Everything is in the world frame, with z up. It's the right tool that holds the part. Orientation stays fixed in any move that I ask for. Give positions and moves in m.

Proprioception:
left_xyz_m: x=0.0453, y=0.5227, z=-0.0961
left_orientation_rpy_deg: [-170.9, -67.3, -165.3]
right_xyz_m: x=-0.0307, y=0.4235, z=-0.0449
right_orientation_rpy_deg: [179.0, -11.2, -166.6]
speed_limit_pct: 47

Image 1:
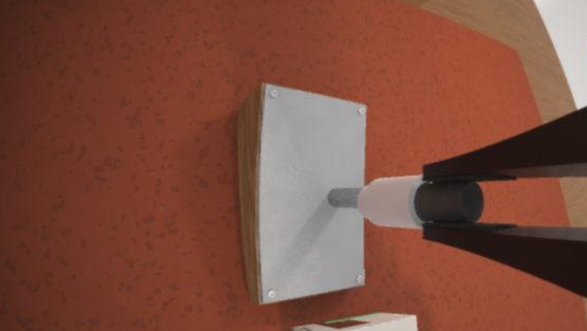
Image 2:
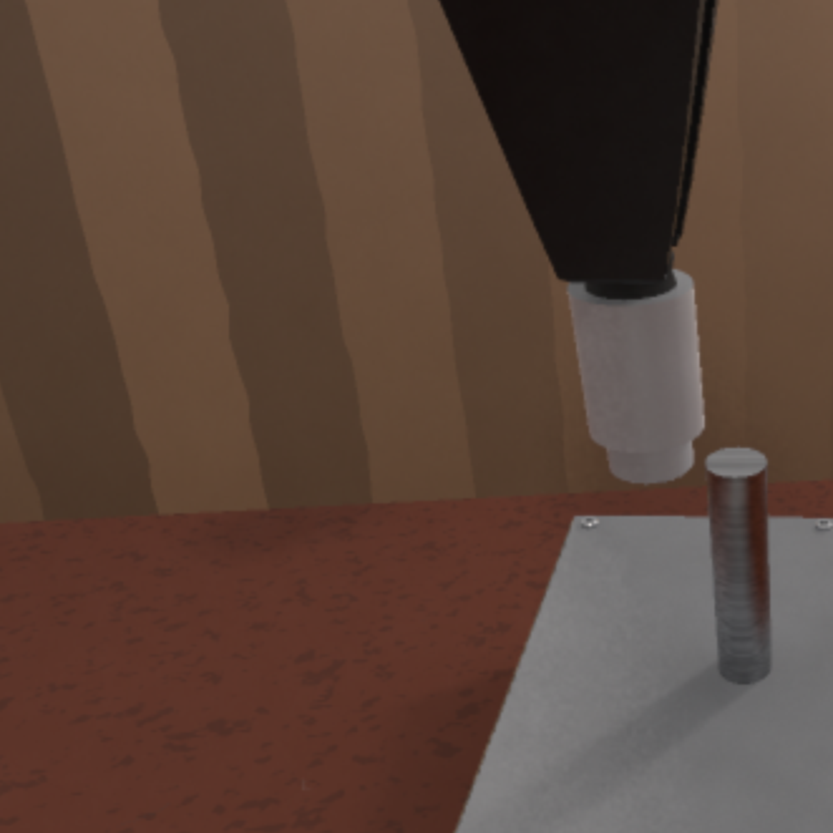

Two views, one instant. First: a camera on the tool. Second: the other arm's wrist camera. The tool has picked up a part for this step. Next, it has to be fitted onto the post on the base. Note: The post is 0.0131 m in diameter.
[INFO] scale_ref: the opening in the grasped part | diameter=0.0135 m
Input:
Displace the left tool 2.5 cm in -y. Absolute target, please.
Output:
x=0.0453, y=0.4977, z=-0.0961
